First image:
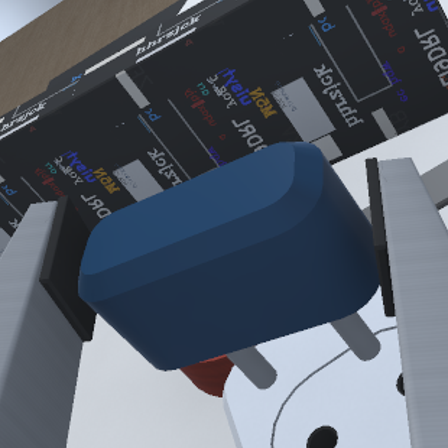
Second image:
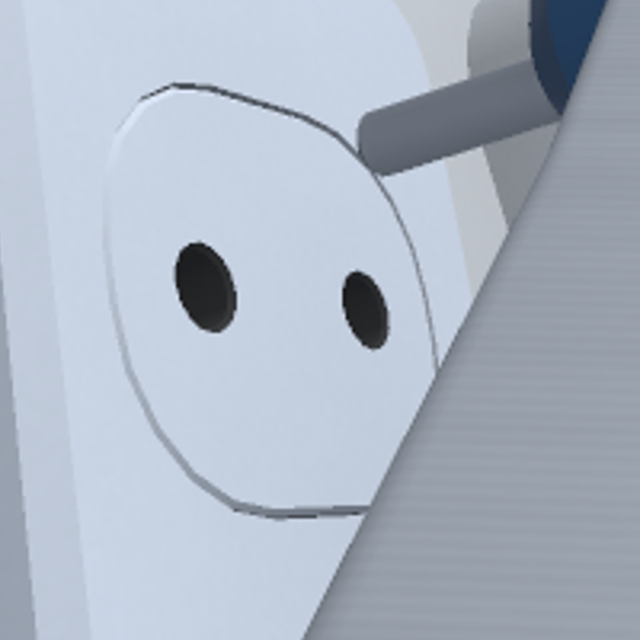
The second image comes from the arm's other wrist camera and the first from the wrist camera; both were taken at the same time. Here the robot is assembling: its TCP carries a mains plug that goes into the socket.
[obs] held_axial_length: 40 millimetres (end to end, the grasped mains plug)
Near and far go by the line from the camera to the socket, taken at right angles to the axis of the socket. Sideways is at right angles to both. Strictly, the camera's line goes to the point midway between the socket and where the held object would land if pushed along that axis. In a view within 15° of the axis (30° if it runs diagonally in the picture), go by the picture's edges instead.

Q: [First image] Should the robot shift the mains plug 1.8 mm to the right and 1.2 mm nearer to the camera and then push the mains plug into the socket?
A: No. Swing the mains plug's back end 3° further from the camera, pivoting on its tip. Roll it 23° anticlockwise, as seen from its back end. Then make that move, and push it straight in.
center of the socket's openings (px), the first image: (367, 411)
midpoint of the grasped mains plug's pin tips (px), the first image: (317, 365)
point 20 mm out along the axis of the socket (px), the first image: (311, 341)
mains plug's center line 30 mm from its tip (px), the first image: (220, 254)
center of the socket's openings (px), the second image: (291, 299)
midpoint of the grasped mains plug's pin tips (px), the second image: (449, 219)
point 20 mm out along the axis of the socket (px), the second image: (538, 208)
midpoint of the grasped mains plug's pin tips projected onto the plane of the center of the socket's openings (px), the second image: (273, 284)
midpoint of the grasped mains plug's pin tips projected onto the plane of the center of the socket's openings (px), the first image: (356, 414)
